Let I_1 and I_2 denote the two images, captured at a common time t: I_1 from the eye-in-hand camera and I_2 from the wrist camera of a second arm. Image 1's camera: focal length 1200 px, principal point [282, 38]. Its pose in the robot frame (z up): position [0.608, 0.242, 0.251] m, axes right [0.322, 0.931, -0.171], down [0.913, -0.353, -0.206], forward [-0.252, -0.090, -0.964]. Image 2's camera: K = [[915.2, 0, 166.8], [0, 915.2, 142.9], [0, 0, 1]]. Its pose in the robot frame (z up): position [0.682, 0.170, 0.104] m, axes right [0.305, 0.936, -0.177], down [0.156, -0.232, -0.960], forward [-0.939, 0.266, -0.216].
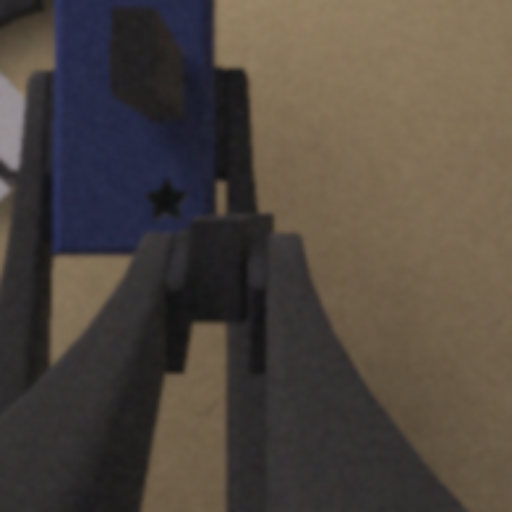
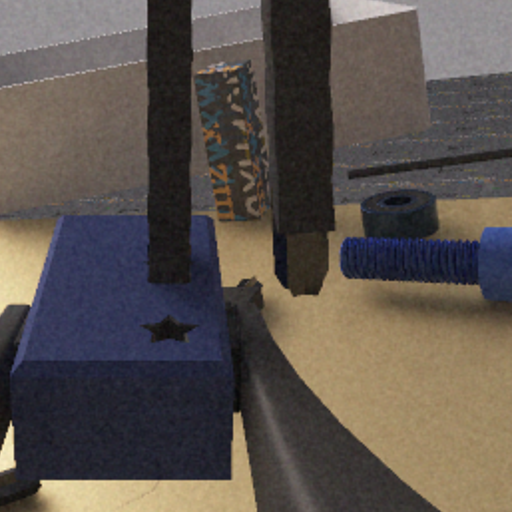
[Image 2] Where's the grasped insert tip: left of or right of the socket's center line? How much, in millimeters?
right, 16.2 mm
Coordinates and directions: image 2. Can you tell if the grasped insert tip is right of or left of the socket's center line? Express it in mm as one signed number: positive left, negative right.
-16.2
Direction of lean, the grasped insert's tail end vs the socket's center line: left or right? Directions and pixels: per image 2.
left
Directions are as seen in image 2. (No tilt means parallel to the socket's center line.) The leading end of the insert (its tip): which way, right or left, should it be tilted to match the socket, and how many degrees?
Left, 4°
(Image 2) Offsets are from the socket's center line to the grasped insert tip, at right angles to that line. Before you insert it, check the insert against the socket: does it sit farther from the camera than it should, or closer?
Closer
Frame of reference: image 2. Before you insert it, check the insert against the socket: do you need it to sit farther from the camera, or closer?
Farther
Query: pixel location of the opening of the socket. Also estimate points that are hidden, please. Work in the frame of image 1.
[166, 201]
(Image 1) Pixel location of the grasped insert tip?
[259, 251]
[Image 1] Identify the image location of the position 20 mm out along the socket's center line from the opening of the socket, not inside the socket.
[155, 201]
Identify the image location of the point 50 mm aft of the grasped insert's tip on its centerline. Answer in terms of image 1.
[223, 267]
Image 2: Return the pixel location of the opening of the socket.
[169, 329]
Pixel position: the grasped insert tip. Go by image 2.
[303, 289]
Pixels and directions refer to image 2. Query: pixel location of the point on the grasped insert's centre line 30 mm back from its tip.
[294, 35]
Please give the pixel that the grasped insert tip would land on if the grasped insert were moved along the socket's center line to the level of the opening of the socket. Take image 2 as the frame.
[299, 363]
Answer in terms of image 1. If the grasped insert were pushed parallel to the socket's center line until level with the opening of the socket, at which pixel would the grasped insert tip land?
[260, 249]
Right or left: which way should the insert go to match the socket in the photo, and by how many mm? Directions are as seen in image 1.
Left, 15.7 mm
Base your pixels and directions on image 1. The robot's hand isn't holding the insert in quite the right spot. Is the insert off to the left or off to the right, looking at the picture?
It's off to the right.
